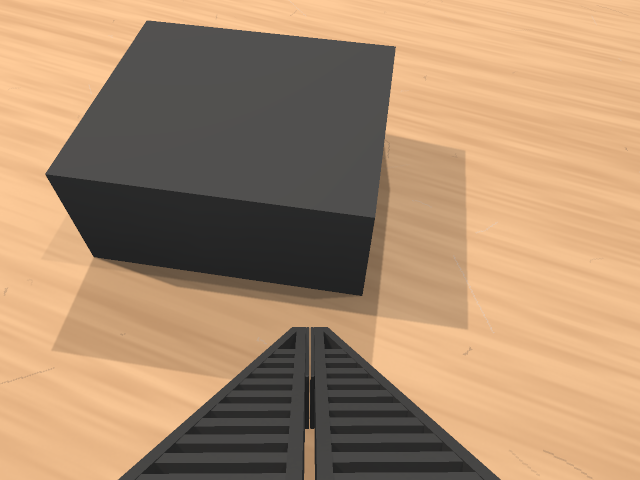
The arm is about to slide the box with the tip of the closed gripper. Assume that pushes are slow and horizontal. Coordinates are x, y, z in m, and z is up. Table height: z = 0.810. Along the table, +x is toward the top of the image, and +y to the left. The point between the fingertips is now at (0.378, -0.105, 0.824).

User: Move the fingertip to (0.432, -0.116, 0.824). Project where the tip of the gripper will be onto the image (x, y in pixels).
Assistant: (349, 190)

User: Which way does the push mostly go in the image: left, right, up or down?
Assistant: up

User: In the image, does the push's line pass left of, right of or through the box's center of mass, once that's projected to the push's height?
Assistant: Right of it

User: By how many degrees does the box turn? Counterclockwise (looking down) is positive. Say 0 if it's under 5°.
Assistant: 24
